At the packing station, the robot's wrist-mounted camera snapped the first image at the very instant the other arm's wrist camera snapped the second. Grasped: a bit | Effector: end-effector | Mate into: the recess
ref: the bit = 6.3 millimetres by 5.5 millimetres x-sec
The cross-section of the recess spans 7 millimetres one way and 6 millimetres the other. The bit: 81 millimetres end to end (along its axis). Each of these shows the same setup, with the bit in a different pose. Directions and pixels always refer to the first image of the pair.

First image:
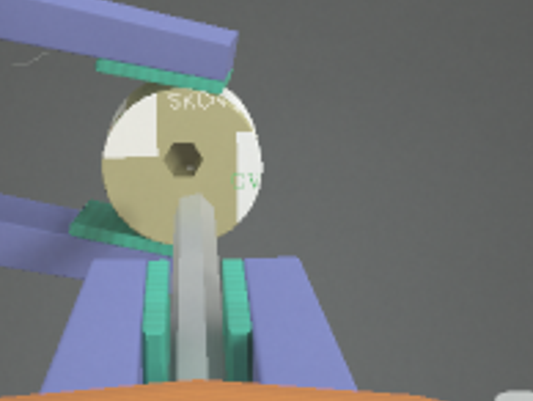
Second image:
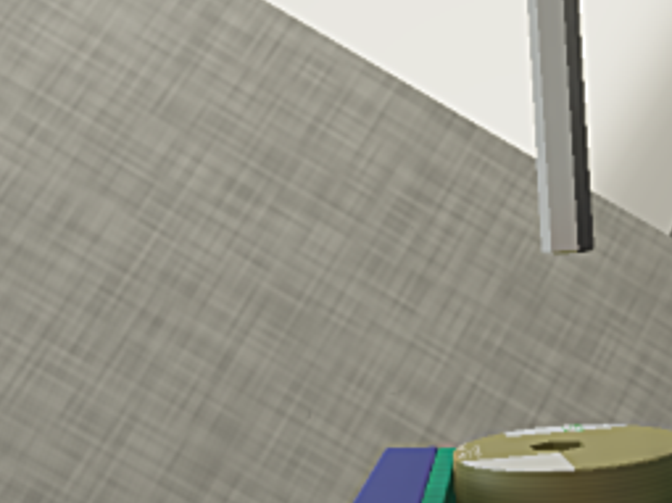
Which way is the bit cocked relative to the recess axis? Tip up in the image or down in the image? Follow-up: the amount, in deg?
0 degrees
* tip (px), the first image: (194, 211)
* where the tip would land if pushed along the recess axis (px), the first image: (193, 175)
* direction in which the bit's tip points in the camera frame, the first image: [0.03, -0.12, 0.99]

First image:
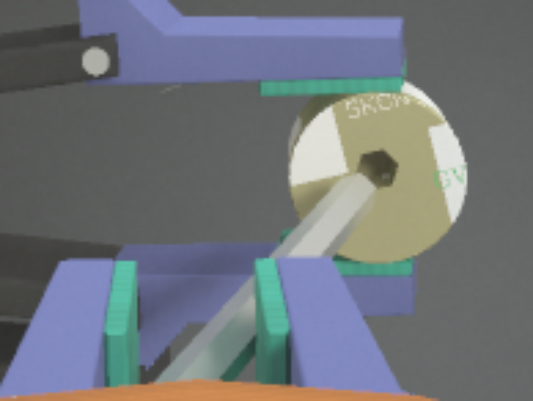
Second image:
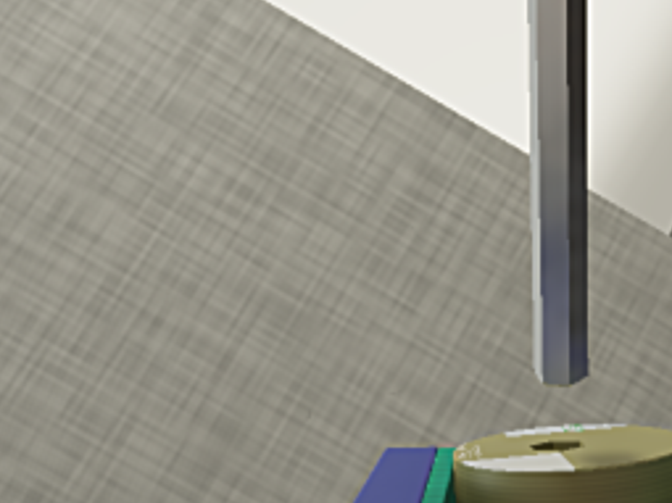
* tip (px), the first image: (358, 191)
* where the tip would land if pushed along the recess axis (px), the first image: (354, 176)
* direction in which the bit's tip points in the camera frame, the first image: [0.42, -0.20, 0.89]

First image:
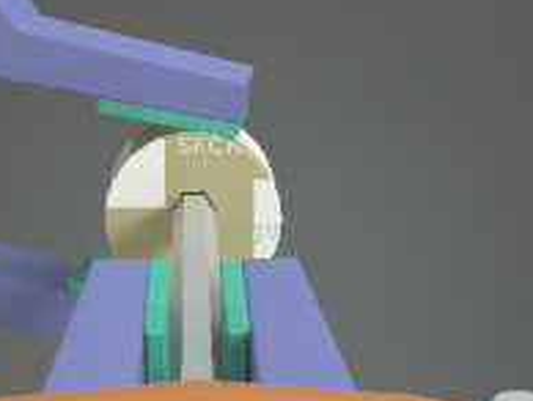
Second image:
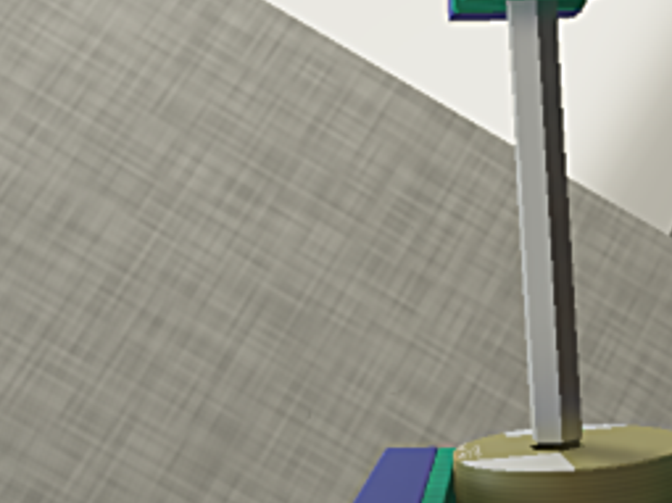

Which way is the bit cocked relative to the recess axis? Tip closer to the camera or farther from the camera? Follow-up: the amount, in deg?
0 degrees
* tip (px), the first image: (194, 211)
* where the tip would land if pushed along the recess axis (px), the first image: (194, 210)
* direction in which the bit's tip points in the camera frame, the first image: [0.03, -0.12, 0.99]

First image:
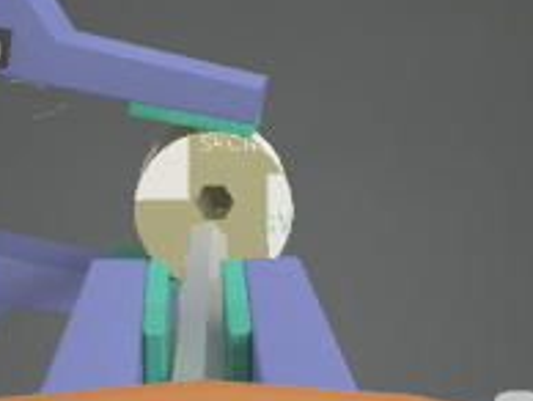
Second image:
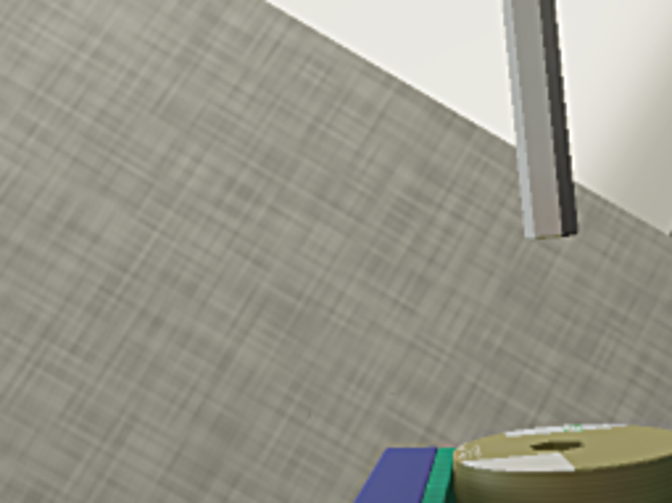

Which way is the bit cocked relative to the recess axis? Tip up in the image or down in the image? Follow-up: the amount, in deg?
down, 3 degrees
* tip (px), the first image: (206, 240)
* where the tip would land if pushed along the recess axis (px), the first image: (205, 205)
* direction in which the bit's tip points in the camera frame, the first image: [0.06, -0.03, 1.00]

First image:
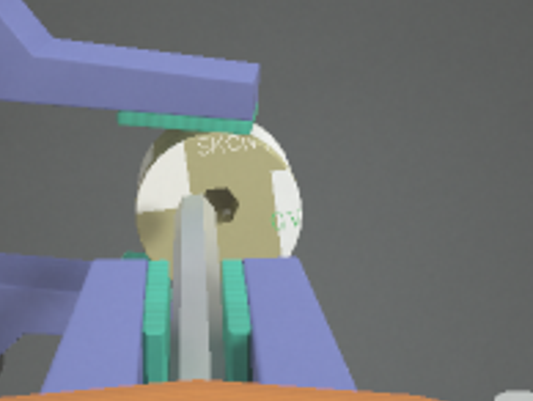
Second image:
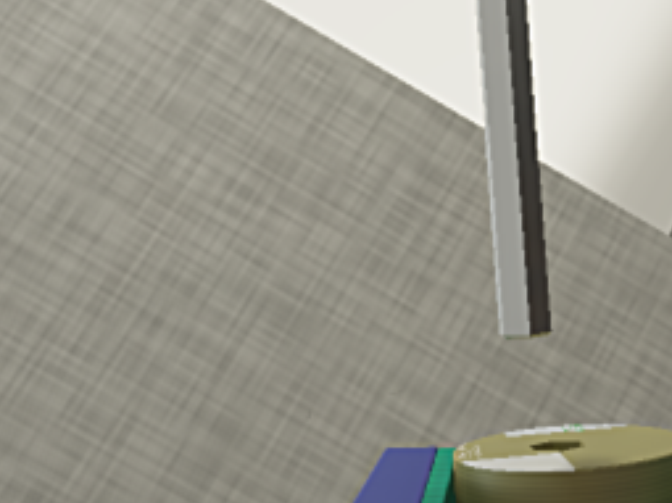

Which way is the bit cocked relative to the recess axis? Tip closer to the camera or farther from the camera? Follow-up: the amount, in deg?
farther, 1 degree
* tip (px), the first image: (194, 211)
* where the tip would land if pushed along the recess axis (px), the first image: (193, 188)
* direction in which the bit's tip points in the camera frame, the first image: [0.03, -0.12, 0.99]

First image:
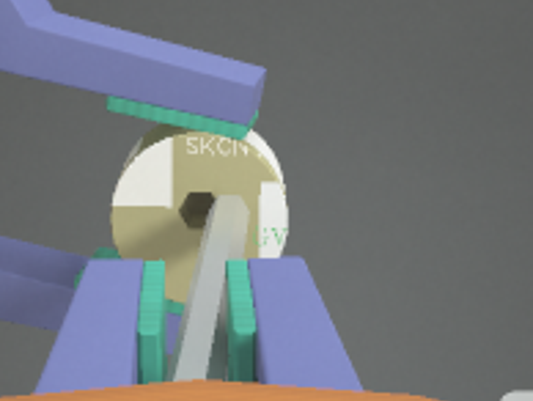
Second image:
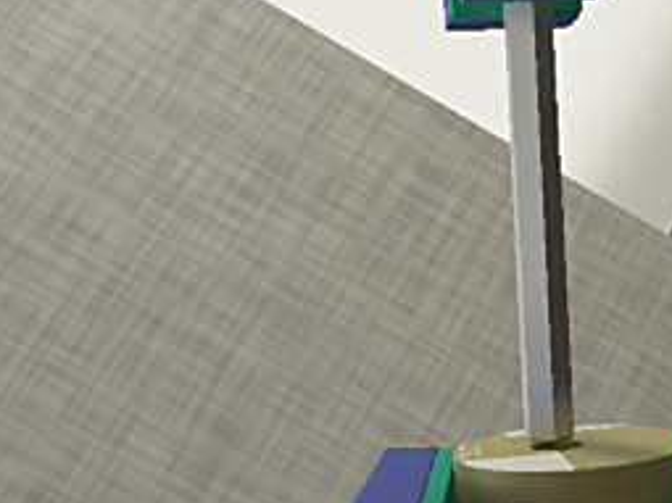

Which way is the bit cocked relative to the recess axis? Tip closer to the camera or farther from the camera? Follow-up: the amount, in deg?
0 degrees
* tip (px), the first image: (229, 210)
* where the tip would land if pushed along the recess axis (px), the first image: (229, 210)
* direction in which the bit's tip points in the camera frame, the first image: [0.12, -0.12, 0.98]
